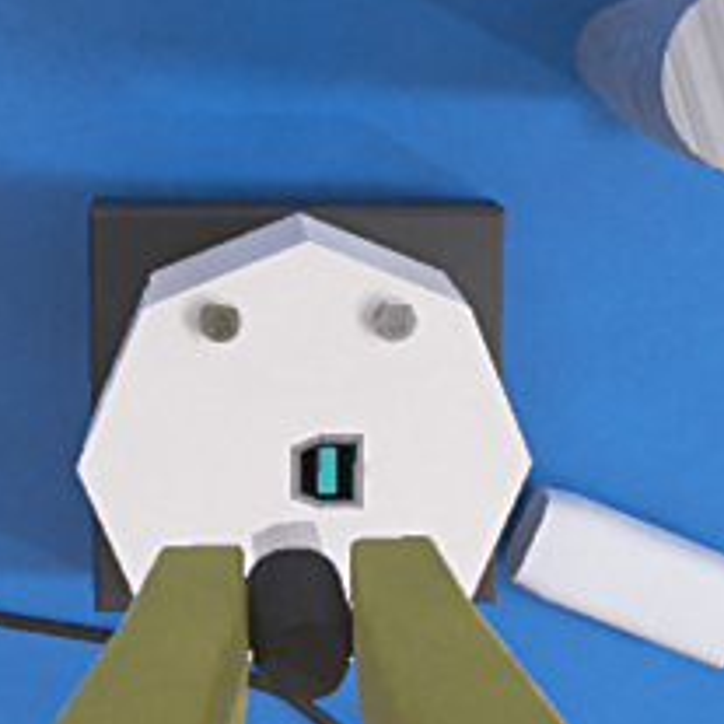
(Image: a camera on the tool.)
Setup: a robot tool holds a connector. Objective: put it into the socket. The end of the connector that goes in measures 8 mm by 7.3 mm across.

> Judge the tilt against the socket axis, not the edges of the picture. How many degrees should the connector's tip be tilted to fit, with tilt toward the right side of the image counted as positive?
2.0°
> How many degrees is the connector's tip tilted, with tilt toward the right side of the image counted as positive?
-2.0°
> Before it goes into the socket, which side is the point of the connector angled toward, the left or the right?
It's angled toward the left.
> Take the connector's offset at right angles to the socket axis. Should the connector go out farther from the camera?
Yes
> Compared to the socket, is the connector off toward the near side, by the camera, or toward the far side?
Toward the near side, 1 mm.
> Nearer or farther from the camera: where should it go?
farther
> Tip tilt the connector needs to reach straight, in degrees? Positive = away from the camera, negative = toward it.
+2.4°
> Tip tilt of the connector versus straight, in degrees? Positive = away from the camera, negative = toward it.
-2.4°
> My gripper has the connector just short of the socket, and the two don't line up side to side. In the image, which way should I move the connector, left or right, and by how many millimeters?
Right, 7 mm
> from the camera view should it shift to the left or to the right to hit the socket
to the right
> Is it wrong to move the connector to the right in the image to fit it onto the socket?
No
